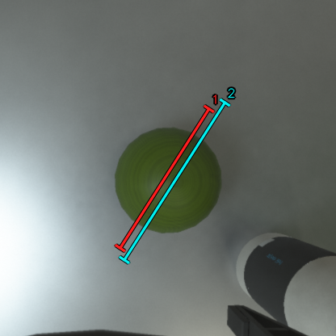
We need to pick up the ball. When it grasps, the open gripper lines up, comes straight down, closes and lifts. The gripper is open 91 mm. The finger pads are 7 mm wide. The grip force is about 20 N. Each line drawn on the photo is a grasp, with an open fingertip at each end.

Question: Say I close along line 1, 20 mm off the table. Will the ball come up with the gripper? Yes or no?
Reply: Yes
